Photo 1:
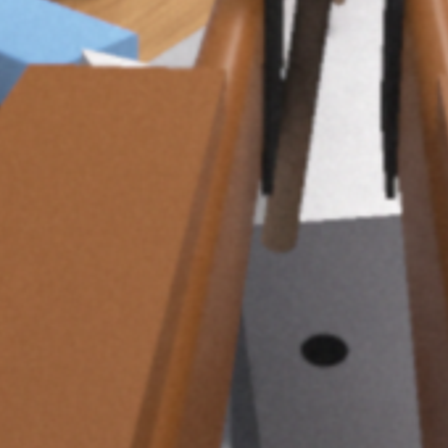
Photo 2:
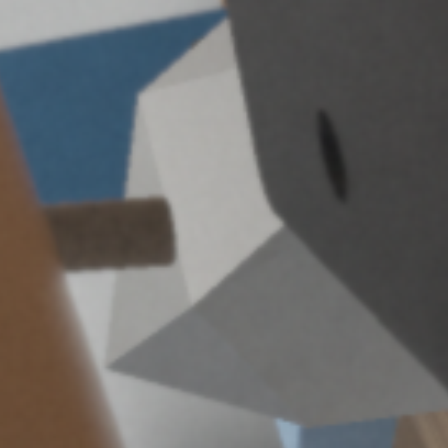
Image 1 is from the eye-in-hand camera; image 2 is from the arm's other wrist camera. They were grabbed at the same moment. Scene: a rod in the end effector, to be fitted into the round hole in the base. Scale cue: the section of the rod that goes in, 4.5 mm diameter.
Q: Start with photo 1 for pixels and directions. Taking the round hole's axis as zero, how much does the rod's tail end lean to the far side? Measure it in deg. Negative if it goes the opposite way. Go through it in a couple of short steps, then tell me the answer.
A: Tip at (278, 242)
30 mm back along its center line: (311, 17)
If it were straight, that would be at (282, 16)
The difference has a component of 0.2 px to the far side
At about 3.29 px/mm, that's 0.2 / 3.29 = 0.1 mm
Its tail end leans asin(0.1 / 30) = 0° that way
Final answer: 0

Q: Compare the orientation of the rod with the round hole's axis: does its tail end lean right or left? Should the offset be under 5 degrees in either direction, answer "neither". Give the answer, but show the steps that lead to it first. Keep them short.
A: Tip at (278, 242)
30 mm back along its center line: (311, 17)
If it were straight, that would be at (282, 16)
The difference has a component of 28.7 px right
At about 8.38 px/mm, that's 28.7 / 8.38 = 3.4 mm
Its tail end leans asin(3.4 / 30) = 7° that way, so its tip points left
Final answer: right

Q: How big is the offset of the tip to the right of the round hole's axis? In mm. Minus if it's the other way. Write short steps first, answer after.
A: Tip at (278, 242), round hole at (324, 350)
Gap along the axis ≈ 9.6 mm
Pushed straight in, it lands at (277, 311)
Its miss has a component of 48.1 px left
Scale that way ≈ 8.12 px/mm
Offset = 48.1 / 8.12 = 5.9 mm
Final answer: -5.9

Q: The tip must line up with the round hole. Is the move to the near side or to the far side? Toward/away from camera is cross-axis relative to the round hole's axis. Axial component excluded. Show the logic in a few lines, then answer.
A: Photo 1: tip at (278, 242), round hole at (324, 350)
Photo 2: tip at (169, 230), round hole at (332, 156)
Let g be the gap along the axis, d the offset away from photo 1's camera, and s the offset to the right in photo 1
s ≈ -5.9 mm
In photo 1 it looks 11.7 mm out along the axis: 0.78 g + 0.62 d + 0.02 s = 11.7
In photo 2 it looks 11.1 mm out along the axis: 0.98 g + 0.18 d - 0.08 s = 11.1
Solving: g = 9.6 mm, d = 7.0 mm
Final answer: near side
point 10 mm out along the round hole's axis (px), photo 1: (326, 275)
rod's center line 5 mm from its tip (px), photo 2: (93, 236)
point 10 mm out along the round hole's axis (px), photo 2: (169, 186)
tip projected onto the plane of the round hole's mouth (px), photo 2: (315, 203)

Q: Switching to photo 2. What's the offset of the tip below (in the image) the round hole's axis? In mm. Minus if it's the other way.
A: +2.7

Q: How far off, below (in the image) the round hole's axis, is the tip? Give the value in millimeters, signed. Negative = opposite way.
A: +2.7
